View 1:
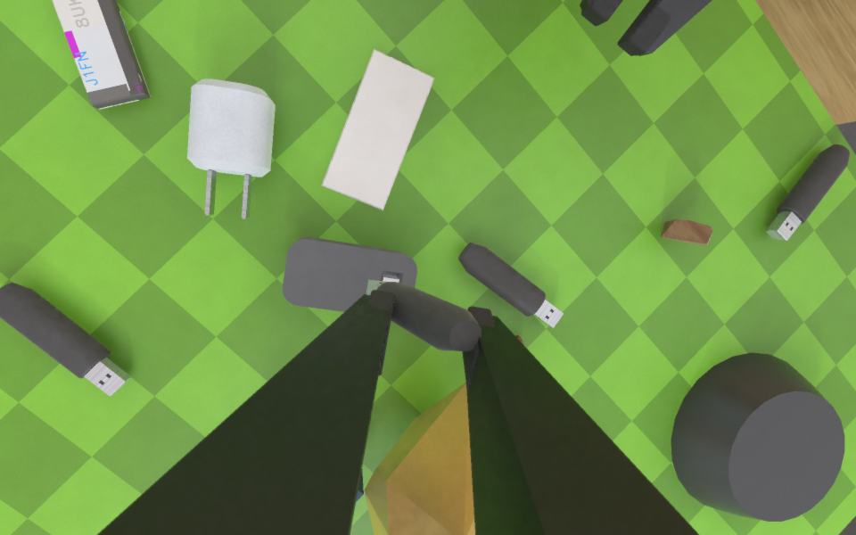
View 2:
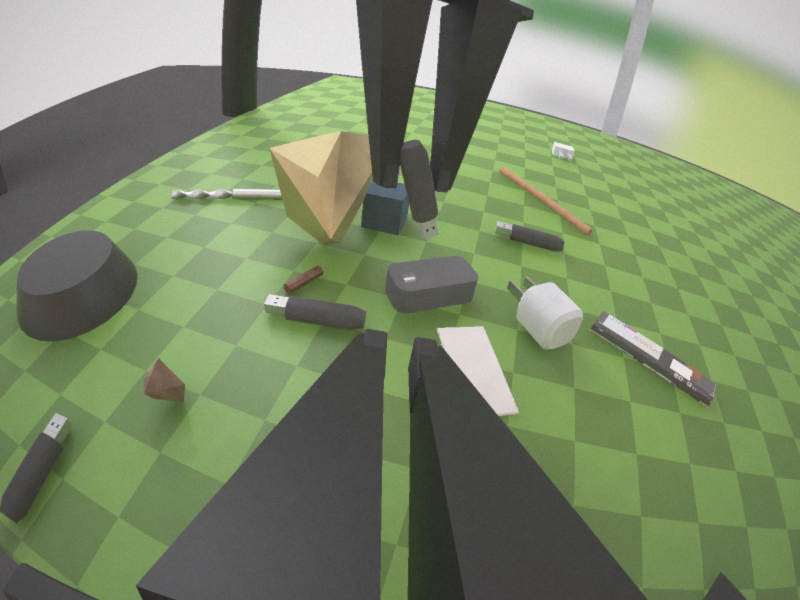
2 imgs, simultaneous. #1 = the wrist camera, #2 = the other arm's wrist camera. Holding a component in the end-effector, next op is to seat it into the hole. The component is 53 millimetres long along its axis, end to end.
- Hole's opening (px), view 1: [391, 281]
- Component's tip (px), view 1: [377, 291]
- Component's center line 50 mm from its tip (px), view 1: [458, 332]
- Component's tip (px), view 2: [429, 233]
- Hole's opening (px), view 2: [409, 277]
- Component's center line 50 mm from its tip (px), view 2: [412, 150]
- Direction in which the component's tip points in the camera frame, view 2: [0.20, 0.67, 0.72]
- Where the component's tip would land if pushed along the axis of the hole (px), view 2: [421, 275]
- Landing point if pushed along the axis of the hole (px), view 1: [372, 279]
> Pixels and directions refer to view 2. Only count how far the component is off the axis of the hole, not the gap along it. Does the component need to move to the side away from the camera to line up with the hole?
No
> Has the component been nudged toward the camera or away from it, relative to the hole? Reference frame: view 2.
Away from it
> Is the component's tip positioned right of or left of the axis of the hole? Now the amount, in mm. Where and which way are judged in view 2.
Right, 6.3 mm
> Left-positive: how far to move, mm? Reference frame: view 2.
6.3 mm
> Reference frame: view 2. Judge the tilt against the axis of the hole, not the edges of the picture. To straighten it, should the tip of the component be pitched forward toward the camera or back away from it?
The tip should be pitched forward toward the camera.
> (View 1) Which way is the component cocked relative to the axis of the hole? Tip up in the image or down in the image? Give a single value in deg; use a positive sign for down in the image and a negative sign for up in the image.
-2.9
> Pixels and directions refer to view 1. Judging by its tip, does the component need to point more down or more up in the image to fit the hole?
down
